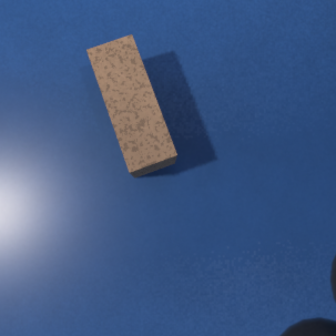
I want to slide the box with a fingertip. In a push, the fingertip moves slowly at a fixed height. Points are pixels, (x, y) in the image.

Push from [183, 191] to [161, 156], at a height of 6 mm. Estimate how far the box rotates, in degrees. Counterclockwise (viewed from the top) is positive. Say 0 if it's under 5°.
0

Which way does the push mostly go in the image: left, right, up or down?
up
